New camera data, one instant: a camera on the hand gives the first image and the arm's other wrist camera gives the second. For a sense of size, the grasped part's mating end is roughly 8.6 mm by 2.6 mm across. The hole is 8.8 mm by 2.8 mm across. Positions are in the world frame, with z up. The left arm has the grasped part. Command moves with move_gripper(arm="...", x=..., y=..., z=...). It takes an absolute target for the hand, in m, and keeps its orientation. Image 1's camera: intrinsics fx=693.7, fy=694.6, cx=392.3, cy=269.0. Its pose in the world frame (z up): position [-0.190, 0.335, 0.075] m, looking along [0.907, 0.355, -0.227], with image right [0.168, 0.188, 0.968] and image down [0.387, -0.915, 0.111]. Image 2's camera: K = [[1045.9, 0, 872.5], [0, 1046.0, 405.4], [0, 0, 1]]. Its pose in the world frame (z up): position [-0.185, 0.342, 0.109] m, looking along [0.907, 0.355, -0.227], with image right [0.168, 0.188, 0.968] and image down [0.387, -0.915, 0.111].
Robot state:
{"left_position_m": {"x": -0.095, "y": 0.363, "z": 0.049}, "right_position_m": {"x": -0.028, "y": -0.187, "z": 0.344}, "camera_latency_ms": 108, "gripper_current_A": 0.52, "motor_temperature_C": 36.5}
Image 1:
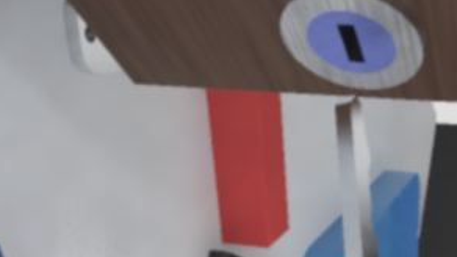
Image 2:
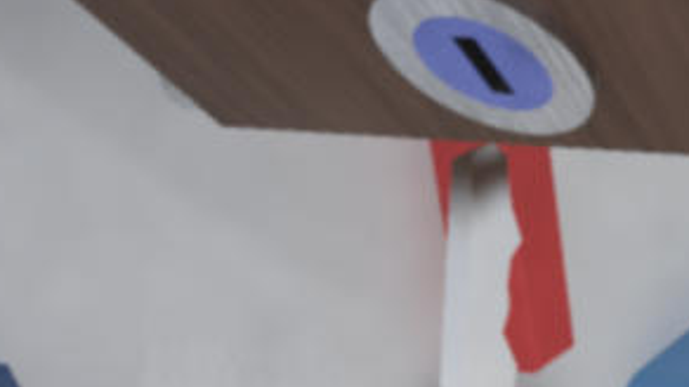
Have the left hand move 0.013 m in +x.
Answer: move_gripper(arm="left", x=-0.082, y=0.363, z=0.049)

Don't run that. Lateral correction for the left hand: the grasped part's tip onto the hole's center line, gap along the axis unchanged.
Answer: move_gripper(arm="left", x=-0.100, y=0.363, z=0.049)

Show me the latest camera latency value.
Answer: 108 ms
